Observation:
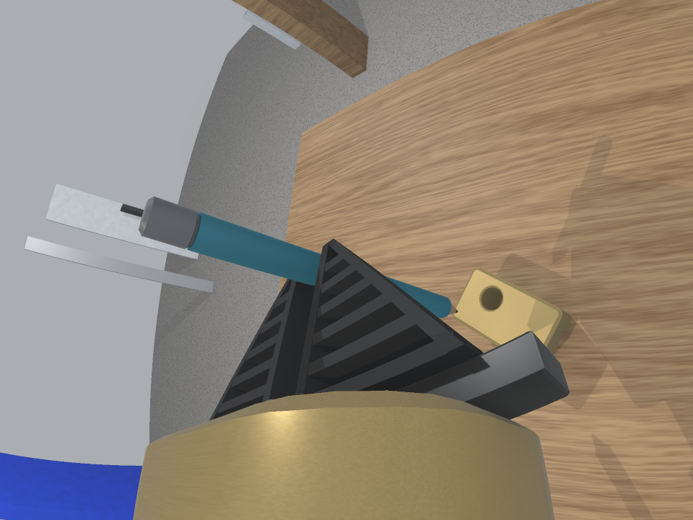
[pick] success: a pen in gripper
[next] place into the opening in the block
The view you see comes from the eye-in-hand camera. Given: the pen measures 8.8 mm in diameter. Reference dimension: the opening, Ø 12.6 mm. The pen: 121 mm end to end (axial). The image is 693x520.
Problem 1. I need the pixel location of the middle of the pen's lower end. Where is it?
(457, 311)
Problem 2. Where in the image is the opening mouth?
(491, 298)
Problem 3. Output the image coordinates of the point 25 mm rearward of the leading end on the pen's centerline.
(423, 301)
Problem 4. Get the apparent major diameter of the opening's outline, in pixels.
23 px
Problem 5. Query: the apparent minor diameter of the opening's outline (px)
21 px
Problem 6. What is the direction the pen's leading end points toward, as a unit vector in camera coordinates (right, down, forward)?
[0.74, 0.26, 0.62]
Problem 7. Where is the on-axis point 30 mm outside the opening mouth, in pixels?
(468, 290)
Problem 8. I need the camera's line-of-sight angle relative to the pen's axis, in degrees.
31.0 deg
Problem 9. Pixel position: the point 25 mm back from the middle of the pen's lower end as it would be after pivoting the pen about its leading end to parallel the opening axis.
(426, 304)
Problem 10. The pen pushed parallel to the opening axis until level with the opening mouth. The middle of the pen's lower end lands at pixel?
(492, 319)
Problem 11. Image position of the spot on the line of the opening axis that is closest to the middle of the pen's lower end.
(455, 285)
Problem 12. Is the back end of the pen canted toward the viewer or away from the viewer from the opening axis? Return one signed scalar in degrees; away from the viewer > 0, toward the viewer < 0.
3.7
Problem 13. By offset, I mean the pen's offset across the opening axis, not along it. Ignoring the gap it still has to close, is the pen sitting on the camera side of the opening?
Yes
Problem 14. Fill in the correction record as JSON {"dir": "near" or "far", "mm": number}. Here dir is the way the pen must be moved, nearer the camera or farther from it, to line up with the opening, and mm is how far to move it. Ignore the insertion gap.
{"dir": "far", "mm": 4}
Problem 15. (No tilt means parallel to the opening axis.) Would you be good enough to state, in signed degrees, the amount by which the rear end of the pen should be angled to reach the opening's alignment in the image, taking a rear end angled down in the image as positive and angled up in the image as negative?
+1.6°
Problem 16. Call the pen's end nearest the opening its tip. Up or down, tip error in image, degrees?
Down 1.6°
